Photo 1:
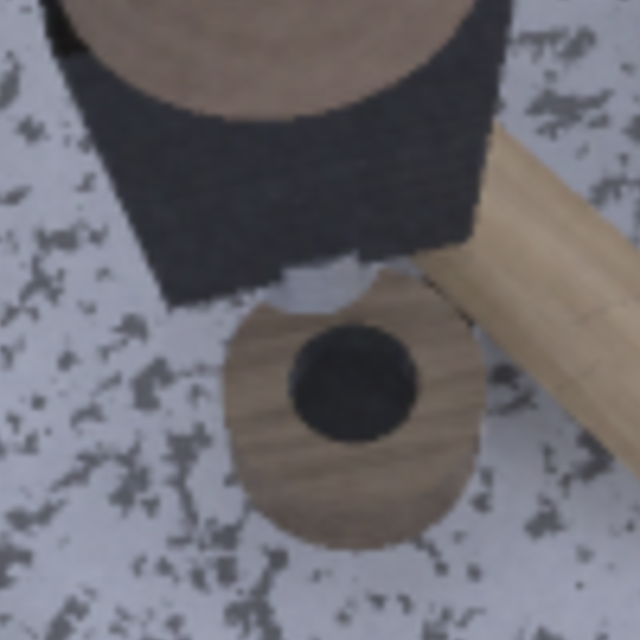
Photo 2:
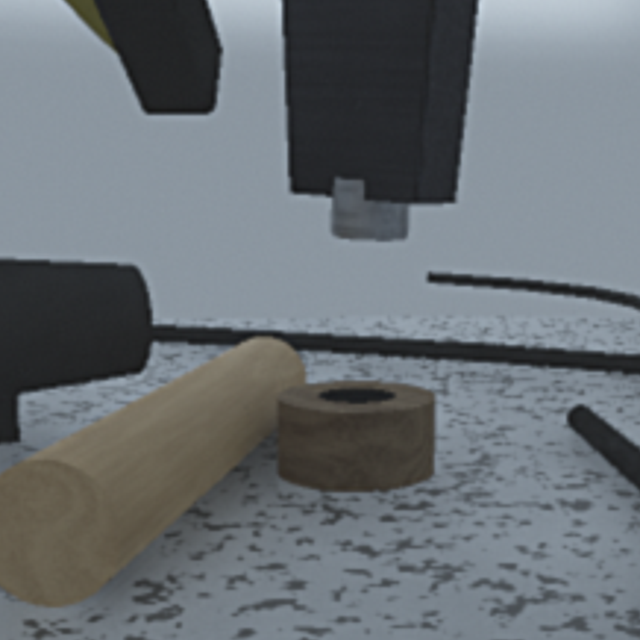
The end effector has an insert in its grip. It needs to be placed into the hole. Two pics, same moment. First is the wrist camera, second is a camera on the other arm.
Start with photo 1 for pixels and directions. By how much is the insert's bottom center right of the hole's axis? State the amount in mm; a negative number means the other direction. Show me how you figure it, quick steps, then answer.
Bottom at (311, 253), hole at (353, 383)
Gap along the axis ≈ 26.5 mm
Pushed straight in, it lands at (315, 376)
Its miss has a component of 37.8 px left
Scale that way ≈ 10.09 px/mm
Offset = 37.8 / 10.09 = 3.7 mm
=> -3.7

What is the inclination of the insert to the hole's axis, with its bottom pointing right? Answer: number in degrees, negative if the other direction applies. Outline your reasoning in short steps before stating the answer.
Bottom at (311, 253)
30 mm back along its center line: (288, 68)
If it were straight, that would be at (305, 68)
The difference has a component of 17.1 px left
At about 13.37 px/mm, that's 17.1 / 13.37 = 1.3 mm
Its rear end leans asin(1.3 / 30) = 2° that way, so its bottom points right
=> 2

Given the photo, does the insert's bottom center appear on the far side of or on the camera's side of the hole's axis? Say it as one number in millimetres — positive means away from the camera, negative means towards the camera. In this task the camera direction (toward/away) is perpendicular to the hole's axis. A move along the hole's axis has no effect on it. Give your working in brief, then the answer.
Photo 1: bottom at (311, 253), hole at (353, 383)
Photo 2: bottom at (369, 237), hole at (357, 395)
Let g be the gap along the axis, d the offset away from photo 1's camera, and s the offset to the right in photo 1
s ≈ -3.7 mm
In photo 1 it looks 11.3 mm out along the axis: 0.4 g + 0.91 d + 0.02 s = 11.3
In photo 2 it looks 25.3 mm out along the axis: 0.98 g - 0.12 d + 0.16 s = 25.3
Solving: g = 26.5 mm, d = 0.8 mm
=> 0.8

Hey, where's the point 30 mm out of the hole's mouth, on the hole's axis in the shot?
(354, 242)

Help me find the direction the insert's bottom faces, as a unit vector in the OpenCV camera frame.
[0.08, 0.43, 0.90]

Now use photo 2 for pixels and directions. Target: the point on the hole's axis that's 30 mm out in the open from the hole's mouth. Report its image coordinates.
(358, 214)

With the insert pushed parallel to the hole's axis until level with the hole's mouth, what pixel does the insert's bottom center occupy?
(367, 399)

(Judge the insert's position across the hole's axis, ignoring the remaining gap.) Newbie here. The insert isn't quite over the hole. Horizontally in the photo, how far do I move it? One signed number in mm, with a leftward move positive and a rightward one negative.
+1.7 mm

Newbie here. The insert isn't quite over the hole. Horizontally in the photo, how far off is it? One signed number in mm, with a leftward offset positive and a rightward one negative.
-1.7 mm
